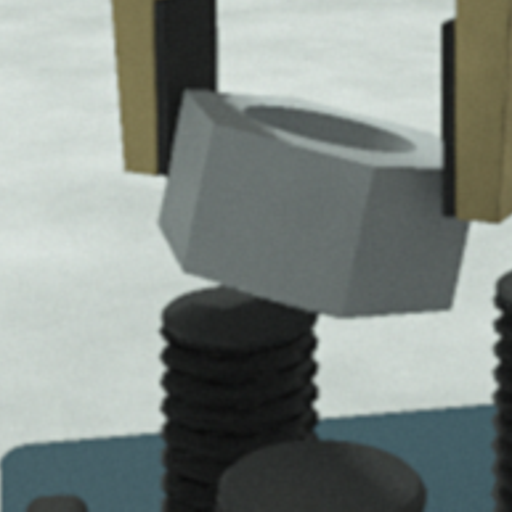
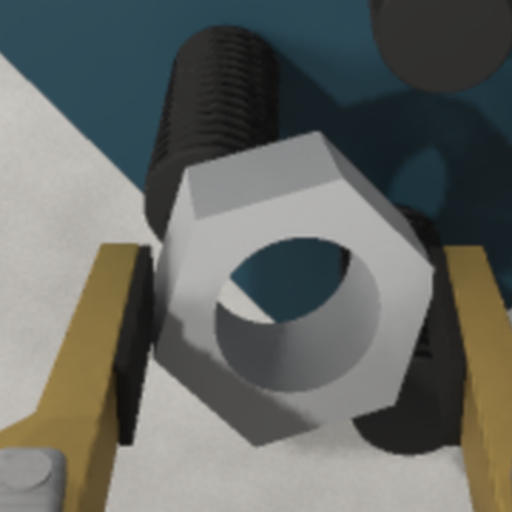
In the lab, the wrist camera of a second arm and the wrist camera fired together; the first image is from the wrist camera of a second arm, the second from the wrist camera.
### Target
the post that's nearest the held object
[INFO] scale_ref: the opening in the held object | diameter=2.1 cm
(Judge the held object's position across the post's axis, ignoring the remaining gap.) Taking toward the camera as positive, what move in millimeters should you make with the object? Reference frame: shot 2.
1.9 mm
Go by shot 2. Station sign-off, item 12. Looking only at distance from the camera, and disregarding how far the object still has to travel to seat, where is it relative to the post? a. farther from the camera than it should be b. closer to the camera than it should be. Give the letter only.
a
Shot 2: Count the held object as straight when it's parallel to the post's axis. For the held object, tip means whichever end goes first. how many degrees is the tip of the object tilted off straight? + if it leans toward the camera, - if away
-9°
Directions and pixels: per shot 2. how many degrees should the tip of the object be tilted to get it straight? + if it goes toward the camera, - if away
+9°
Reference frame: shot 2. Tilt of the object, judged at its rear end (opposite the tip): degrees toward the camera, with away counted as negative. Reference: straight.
9°
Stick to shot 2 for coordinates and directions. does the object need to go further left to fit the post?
yes
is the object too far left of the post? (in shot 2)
no
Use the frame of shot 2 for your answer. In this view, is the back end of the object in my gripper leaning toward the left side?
No
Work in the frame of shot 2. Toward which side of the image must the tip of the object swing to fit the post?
Right
